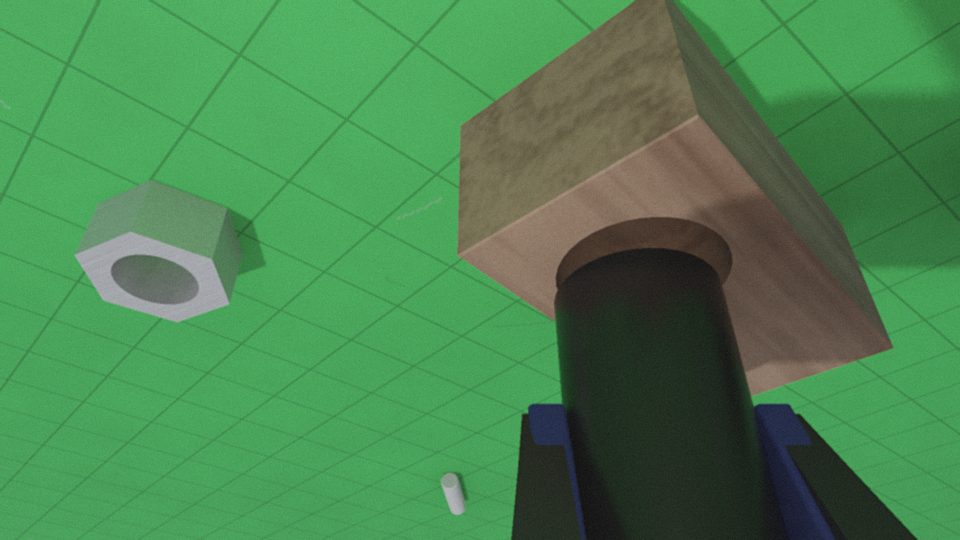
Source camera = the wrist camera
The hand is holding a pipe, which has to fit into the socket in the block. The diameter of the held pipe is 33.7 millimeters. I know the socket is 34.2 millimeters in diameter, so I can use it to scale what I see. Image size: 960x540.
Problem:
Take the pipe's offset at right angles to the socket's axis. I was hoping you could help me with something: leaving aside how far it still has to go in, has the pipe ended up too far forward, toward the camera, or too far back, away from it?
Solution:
back
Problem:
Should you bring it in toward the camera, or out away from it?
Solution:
In toward the camera
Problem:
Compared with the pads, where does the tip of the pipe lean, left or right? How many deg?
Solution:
0 deg
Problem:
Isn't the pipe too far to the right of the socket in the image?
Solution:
No
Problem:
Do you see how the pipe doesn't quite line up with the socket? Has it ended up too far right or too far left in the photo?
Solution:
It's ended up too far left.
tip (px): (636, 300)
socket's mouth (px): (642, 275)
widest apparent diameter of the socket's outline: 178 px
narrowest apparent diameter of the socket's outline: 103 px
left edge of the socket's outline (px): (557, 289)
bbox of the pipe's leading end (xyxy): [553, 248, 721, 343]
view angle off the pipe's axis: 56 deg
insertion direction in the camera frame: [0.00, -0.79, 0.61]
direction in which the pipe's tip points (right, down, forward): [0.00, -0.79, 0.61]
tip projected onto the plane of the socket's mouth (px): (635, 296)
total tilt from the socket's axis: 0 deg
